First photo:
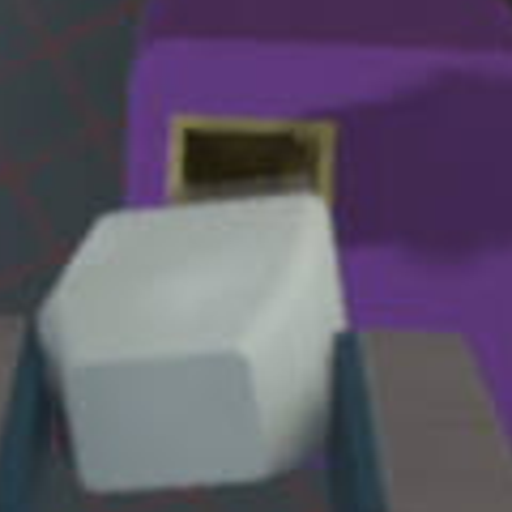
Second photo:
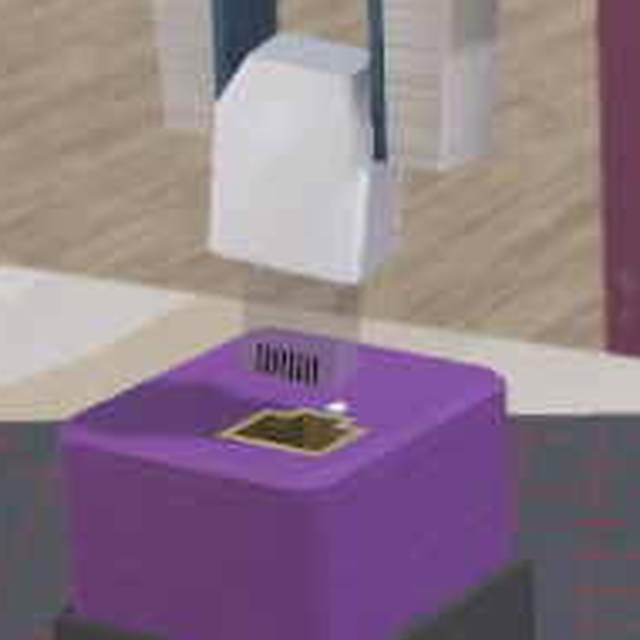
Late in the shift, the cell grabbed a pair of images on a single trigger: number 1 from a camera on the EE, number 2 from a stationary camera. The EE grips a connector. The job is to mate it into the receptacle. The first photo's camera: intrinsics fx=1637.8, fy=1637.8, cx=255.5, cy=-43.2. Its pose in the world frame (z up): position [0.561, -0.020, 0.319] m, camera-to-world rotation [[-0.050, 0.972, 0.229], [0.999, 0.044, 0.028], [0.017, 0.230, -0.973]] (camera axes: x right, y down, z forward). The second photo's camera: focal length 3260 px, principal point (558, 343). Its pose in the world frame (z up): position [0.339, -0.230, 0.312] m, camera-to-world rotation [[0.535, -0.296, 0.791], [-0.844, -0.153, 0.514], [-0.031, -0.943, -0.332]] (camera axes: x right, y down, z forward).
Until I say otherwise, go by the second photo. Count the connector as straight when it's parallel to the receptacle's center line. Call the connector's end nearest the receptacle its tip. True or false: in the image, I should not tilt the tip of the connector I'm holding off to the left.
True
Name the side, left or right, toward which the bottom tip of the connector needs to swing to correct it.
right
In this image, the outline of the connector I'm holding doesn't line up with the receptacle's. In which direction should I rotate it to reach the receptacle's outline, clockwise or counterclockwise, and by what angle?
Clockwise, 12°.
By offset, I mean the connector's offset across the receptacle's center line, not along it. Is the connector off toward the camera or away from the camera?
away from the camera
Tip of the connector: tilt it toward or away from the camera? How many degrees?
Toward, 7°
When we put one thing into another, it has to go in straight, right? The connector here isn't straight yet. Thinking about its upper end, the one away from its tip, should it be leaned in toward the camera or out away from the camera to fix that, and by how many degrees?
Out away from the camera, 7 degrees.
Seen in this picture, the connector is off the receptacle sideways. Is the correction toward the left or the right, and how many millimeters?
Toward the left, 1 mm
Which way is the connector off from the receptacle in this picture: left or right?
right
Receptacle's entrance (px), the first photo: (250, 169)
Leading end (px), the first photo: (248, 215)
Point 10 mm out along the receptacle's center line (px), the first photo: (251, 211)
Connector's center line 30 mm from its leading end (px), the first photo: (187, 365)
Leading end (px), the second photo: (298, 371)
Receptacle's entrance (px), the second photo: (292, 433)
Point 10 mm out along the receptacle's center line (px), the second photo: (287, 350)
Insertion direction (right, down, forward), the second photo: [0.03, 0.94, 0.33]
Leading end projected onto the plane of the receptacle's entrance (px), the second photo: (302, 428)
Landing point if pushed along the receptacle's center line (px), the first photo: (247, 185)
